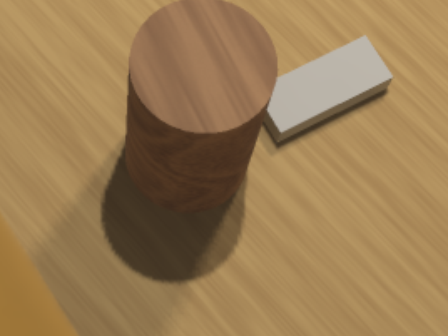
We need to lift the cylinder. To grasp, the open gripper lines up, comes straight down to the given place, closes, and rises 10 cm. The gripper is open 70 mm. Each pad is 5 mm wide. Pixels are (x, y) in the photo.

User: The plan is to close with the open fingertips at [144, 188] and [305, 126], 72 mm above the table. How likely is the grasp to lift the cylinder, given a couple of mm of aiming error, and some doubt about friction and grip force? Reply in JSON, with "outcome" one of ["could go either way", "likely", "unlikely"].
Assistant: {"outcome": "unlikely"}
